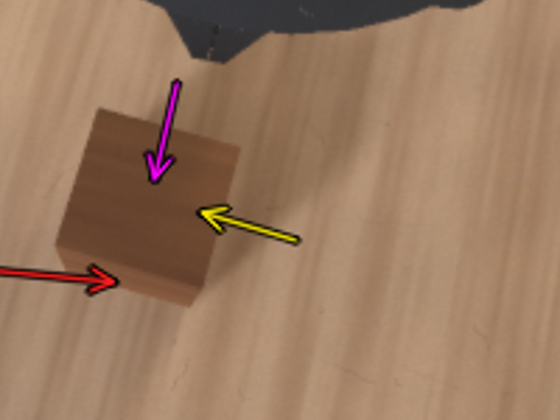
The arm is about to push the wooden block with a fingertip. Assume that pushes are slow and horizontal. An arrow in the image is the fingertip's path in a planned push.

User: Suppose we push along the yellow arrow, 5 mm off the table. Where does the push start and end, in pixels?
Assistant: From (296, 240) to (202, 212)

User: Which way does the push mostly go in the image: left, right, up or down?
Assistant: left

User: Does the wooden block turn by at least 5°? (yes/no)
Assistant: yes
